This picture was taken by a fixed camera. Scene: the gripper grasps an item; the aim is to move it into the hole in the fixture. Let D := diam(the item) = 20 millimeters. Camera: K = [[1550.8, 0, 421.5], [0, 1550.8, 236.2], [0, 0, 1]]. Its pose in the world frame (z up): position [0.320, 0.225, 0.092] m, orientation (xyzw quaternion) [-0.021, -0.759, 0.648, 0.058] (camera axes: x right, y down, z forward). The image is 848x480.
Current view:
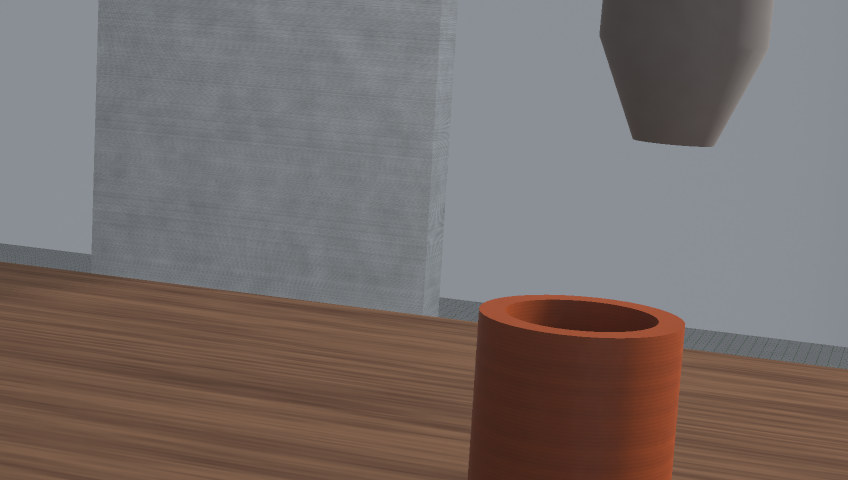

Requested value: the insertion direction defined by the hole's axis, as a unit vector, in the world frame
[0.00, 0.00, -1.00]
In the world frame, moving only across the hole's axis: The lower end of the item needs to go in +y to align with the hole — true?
no
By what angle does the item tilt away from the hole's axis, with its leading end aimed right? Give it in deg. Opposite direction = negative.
-1
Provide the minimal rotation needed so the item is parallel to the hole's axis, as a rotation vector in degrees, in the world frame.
[-1, 1, 0]
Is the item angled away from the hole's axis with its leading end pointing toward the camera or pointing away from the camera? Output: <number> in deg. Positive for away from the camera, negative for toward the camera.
-1
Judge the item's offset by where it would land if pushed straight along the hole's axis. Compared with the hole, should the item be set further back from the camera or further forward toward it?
Further back
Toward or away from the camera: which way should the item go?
Away from the camera
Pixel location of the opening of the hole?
(581, 315)
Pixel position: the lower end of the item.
(673, 142)
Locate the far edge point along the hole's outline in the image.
(584, 301)
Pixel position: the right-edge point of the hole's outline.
(658, 321)
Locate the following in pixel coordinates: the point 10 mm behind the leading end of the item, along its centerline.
(681, 59)
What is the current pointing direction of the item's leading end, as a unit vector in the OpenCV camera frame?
[-0.08, 0.99, 0.14]
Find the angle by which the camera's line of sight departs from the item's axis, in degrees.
86°
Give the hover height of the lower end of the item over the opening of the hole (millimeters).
29 mm
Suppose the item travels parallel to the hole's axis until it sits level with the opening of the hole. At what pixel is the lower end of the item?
(653, 373)
